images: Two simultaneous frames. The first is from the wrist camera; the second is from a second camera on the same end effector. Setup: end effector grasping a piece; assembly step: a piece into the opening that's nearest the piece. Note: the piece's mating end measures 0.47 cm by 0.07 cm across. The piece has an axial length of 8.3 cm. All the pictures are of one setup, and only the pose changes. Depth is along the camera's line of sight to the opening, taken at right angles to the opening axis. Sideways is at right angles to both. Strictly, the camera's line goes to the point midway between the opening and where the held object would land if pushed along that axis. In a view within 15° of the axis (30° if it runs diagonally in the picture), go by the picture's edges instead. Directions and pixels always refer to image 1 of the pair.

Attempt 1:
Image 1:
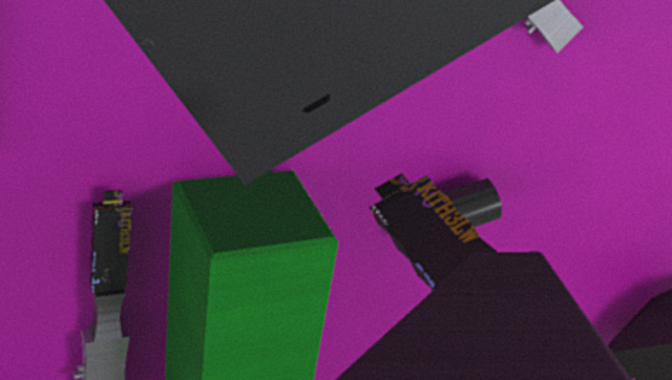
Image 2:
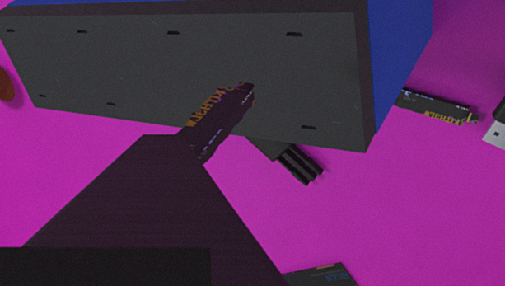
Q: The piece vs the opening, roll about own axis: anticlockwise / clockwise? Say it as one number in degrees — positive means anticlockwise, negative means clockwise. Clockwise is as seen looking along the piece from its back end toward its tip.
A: -5
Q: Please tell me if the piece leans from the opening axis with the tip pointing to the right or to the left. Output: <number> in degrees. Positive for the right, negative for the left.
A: -2
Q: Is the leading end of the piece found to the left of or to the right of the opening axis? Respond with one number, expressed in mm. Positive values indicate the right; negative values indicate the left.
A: 1.7
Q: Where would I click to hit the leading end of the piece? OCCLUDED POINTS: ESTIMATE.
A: x=388, y=182
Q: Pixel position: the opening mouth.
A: x=317, y=104

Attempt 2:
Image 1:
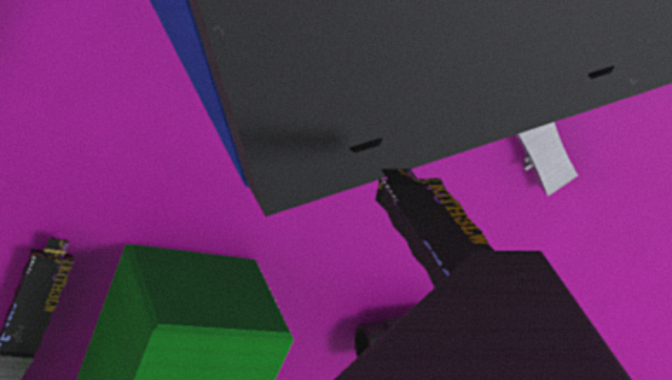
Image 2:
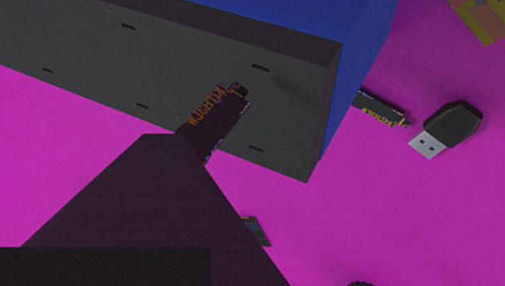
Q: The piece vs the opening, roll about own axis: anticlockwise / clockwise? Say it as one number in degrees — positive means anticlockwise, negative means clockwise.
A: -20
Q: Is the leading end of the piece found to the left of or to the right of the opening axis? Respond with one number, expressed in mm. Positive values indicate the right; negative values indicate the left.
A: 0.9
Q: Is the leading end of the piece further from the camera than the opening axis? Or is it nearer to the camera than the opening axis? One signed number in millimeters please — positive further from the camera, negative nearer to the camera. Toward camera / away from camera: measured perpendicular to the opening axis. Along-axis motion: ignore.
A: 0.6
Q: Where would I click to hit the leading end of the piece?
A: x=395, y=170
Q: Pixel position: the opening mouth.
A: x=366, y=145
